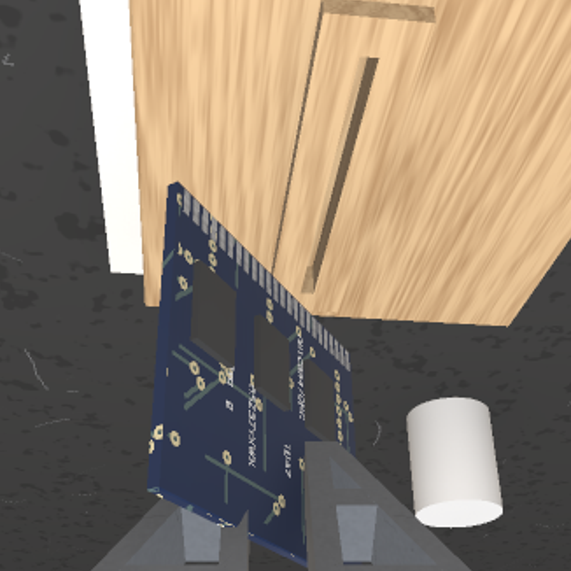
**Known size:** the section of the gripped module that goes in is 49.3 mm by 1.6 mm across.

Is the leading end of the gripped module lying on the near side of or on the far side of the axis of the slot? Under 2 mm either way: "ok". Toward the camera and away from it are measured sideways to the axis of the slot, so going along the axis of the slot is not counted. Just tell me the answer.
Far side
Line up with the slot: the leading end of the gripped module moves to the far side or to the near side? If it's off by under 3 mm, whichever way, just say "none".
Near side
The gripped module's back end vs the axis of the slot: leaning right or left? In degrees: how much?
0.0°
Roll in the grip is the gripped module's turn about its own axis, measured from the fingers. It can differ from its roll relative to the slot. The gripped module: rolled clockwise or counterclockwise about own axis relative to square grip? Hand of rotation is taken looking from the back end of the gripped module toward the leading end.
Counterclockwise
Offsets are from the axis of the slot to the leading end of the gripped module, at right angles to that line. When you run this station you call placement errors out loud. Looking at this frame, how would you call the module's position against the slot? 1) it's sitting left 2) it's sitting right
1
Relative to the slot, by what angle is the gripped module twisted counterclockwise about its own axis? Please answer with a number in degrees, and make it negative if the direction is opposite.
36.8
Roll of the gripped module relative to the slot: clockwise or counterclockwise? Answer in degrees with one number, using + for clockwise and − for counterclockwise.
-36.8
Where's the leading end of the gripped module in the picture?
[273, 281]
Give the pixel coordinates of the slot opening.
[332, 197]
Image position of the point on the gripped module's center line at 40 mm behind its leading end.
[275, 544]
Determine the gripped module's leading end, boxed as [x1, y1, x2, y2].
[170, 182, 348, 353]
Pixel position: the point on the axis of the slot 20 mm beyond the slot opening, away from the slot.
[338, 310]
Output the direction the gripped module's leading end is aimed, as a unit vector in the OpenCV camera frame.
[0.00, -0.90, 0.44]
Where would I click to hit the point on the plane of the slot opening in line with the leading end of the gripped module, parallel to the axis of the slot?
[272, 219]
